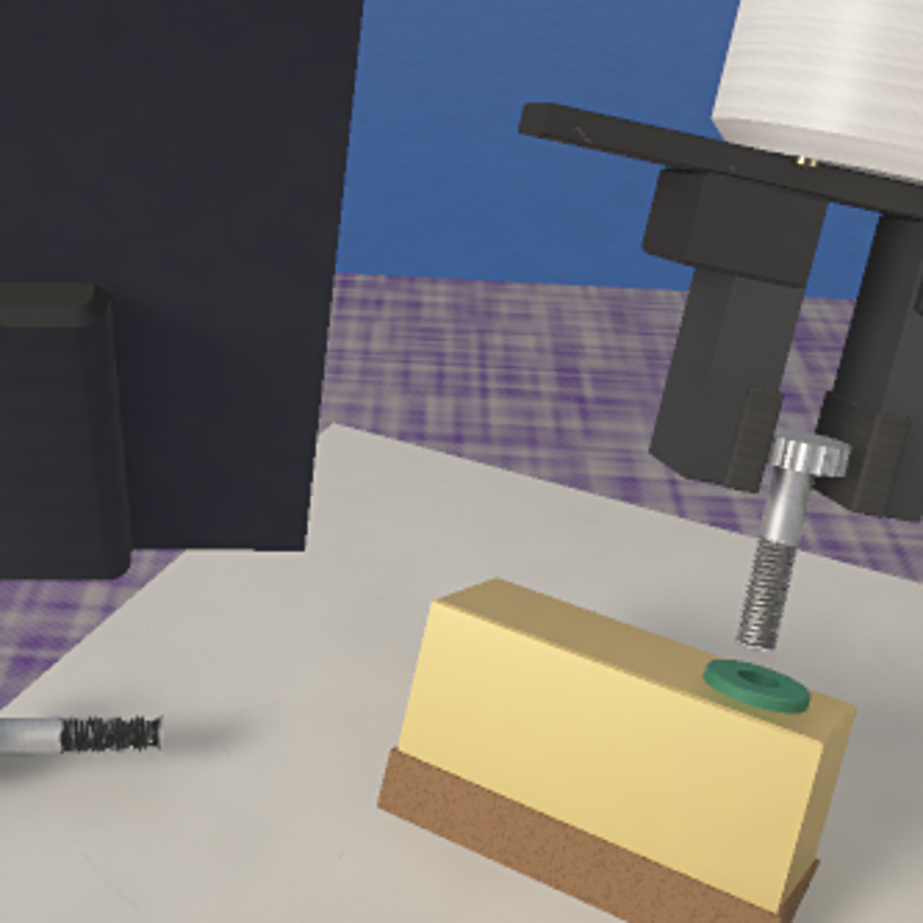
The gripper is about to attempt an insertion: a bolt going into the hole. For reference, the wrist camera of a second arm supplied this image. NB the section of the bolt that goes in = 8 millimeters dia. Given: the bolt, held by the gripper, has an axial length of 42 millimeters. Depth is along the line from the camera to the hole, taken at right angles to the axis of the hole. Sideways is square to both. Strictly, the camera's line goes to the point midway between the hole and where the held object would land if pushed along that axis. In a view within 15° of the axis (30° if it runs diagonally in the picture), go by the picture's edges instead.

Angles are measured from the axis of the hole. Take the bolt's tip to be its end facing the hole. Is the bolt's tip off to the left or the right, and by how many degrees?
The right, 2°
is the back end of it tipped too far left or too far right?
left
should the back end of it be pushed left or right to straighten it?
right
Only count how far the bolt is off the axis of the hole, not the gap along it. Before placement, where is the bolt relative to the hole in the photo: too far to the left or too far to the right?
It's too far to the left.
